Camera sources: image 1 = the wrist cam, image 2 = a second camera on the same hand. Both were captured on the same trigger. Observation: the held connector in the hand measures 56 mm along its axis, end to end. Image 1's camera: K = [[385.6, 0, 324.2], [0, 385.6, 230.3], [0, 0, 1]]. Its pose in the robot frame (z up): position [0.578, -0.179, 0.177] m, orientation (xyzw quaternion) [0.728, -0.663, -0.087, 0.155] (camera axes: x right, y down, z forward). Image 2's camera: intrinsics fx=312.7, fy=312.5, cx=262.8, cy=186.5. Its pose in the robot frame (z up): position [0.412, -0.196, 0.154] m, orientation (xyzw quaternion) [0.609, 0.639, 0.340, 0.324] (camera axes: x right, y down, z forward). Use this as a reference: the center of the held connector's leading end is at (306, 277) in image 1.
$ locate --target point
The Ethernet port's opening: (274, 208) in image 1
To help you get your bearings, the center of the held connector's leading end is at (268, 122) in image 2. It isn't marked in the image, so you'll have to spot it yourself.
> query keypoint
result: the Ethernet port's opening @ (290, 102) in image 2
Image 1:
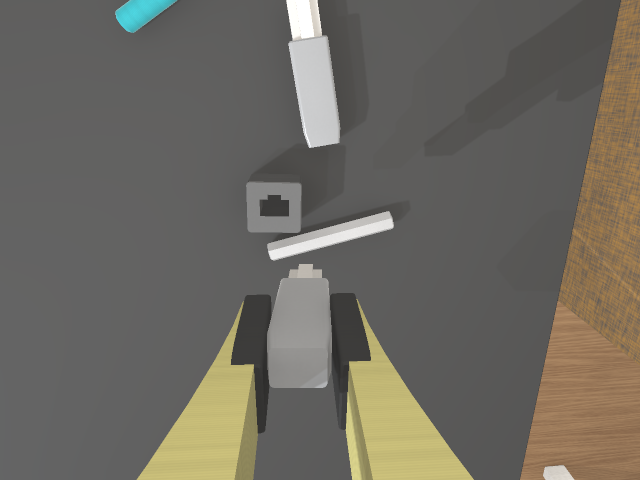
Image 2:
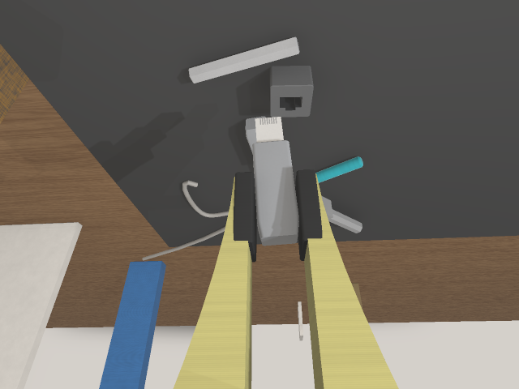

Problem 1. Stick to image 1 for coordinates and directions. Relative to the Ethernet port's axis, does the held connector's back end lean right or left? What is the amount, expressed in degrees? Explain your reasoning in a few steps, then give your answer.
Tip at (306, 277)
50 mm back along its center line: (299, 352)
If it were straight, that would be at (312, 369)
The difference has a component of 13.8 px left
At about 4.09 px/mm, that's 13.8 / 4.09 = 3.4 mm
Its back end leans asin(3.4 / 50) = 4° that way, so its tip points right
=> left, 4°
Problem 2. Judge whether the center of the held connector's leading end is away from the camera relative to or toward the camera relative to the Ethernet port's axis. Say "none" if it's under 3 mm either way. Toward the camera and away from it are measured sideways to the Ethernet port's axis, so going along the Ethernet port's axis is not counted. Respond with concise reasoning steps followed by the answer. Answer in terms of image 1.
Image 1: tip at (306, 277), Ethernet port at (274, 208)
Image 2: tip at (268, 122), Ethernet port at (290, 102)
Let g be the gap along the axis, d the offset away from image 1's camera, and s the offset to the right in image 1
s ≈ 13.1 mm
In image 1 it looks 23.4 mm out along the axis: 0.29 g + 0.95 d - 0.13 s = 23.4
In image 2 it looks 7.6 mm out along the axis: 0.66 g - 0.75 d - 0.09 s = 7.6
Solving: g = 32.2 mm, d = 16.6 mm
=> away
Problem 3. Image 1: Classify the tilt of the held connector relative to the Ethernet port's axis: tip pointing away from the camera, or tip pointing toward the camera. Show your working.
Tip at (306, 277)
50 mm back along its center line: (299, 352)
If it were straight, that would be at (312, 369)
The difference has a component of 16.7 px toward the camera
At about 3.38 px/mm, that's 16.7 / 3.38 = 4.9 mm
Its back end leans asin(4.9 / 50) = 6° that way, so its tip points away from the camera
=> away
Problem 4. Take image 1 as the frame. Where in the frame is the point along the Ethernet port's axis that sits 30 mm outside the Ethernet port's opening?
(270, 232)
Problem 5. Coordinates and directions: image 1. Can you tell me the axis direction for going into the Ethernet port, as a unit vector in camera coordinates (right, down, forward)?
[-0.08, -0.34, 0.94]
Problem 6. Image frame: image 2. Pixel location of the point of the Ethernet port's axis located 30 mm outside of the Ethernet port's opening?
(293, 142)
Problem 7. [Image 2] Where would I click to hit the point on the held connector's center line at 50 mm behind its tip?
(277, 224)
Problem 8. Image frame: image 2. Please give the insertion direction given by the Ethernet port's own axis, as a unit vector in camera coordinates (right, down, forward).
[0.00, -0.83, 0.56]
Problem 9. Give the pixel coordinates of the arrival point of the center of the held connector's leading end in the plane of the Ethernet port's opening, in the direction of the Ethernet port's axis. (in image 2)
(267, 77)
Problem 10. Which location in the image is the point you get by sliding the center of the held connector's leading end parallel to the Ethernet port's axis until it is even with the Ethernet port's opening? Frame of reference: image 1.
(303, 244)
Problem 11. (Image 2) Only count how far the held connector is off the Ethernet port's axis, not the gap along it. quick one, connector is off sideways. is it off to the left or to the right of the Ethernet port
to the left
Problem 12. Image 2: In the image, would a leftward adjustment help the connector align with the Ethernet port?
No
